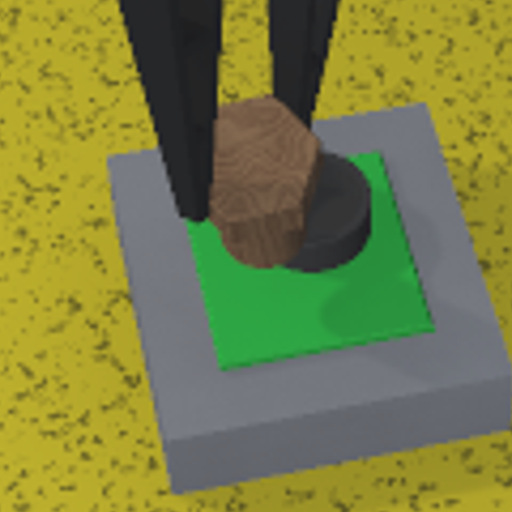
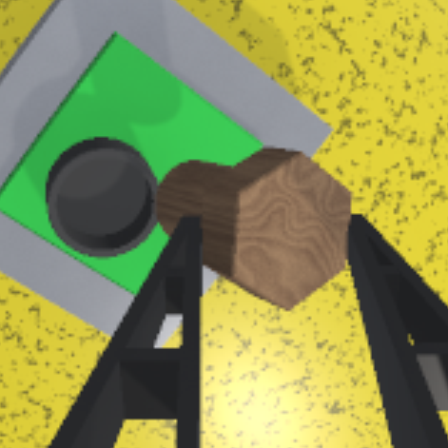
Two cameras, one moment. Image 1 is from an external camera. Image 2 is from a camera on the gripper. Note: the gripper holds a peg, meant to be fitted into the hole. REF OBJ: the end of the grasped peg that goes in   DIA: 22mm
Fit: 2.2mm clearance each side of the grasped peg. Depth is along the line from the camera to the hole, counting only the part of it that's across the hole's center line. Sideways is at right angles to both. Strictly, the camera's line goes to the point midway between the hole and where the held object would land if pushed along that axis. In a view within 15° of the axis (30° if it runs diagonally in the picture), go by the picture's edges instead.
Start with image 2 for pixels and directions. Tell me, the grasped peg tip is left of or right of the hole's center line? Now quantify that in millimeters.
21 mm right
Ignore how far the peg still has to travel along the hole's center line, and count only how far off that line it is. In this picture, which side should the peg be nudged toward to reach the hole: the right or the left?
It should be nudged toward the left.
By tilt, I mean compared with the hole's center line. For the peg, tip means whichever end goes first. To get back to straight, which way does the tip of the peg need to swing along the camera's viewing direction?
Toward the camera
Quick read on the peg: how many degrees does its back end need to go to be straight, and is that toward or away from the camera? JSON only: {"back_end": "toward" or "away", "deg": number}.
{"back_end": "away", "deg": 3}
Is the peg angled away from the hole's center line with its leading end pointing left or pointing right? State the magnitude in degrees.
17° left
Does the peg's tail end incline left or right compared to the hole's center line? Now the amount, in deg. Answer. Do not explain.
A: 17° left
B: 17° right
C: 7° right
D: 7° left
B
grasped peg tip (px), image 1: (263, 227)
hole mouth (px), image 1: (311, 195)
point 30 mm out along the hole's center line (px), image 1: (309, 119)
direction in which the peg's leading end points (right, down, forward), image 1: [0.01, 0.37, 0.93]
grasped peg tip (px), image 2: (193, 202)
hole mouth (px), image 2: (105, 204)
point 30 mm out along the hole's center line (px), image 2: (120, 248)
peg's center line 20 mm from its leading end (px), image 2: (232, 214)
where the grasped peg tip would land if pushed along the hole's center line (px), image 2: (184, 189)
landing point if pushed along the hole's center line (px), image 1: (265, 253)
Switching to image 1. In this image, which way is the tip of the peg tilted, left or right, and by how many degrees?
Right, 3 degrees
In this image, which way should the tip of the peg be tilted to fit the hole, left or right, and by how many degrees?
Left, 3 degrees
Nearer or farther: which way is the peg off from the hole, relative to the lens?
Nearer
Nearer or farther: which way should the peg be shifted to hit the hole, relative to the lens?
Farther
